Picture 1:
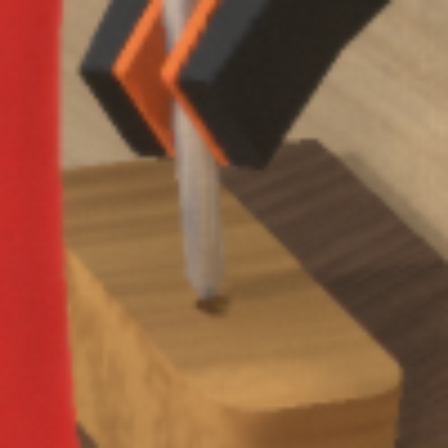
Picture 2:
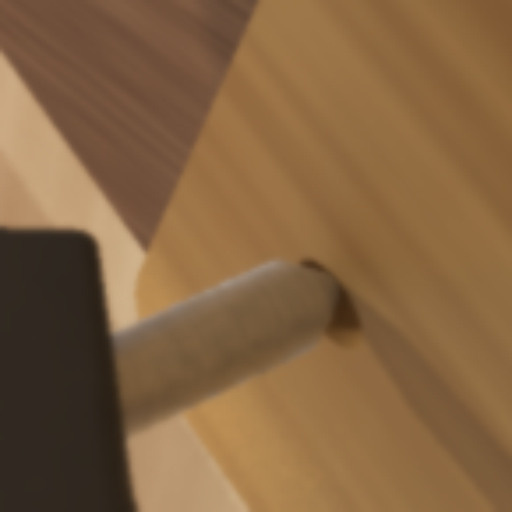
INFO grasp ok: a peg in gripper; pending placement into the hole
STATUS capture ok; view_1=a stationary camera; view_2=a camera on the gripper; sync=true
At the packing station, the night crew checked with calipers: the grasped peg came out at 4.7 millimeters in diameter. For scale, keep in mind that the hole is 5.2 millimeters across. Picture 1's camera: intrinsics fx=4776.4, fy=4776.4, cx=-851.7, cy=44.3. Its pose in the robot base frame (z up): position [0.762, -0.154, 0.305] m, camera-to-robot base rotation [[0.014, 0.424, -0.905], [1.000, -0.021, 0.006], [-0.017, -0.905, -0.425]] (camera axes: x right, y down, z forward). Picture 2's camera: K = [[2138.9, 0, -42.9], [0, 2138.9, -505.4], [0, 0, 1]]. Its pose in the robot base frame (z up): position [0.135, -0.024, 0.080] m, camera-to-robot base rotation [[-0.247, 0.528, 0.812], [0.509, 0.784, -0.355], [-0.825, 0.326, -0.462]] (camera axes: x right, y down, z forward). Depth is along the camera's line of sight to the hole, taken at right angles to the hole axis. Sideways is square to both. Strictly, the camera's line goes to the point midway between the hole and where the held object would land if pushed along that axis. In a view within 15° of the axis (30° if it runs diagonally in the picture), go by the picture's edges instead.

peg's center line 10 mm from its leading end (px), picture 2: (188,353)
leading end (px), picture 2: (329,287)
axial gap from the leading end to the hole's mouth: 0.3 mm
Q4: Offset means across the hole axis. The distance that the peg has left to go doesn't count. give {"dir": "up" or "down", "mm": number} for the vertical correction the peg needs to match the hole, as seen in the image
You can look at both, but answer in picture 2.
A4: {"dir": "down", "mm": 0.7}
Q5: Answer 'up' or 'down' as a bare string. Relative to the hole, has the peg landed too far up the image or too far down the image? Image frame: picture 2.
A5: up
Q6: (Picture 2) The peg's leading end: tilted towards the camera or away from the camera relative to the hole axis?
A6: away
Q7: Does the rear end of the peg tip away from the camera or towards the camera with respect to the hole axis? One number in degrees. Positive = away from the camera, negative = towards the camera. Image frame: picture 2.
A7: -12
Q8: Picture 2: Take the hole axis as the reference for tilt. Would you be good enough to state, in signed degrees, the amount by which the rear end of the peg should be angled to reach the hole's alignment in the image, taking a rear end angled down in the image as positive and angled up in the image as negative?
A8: +6°
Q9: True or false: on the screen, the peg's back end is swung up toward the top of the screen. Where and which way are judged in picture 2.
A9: True
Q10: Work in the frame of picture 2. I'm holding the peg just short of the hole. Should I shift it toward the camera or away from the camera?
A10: I should shift it away from the camera.
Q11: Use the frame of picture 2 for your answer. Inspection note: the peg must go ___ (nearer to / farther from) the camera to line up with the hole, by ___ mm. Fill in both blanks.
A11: Farther from, 1.8 mm
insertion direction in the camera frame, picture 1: [0.02, 0.91, 0.42]
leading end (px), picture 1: (207,297)
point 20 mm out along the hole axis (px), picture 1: (229,160)
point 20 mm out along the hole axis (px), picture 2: (26,507)
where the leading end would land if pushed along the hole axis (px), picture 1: (207,299)
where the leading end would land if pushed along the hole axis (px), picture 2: (333,284)
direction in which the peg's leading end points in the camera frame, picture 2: [0.81, -0.12, 0.58]
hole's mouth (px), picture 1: (216,306)
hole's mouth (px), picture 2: (328,304)
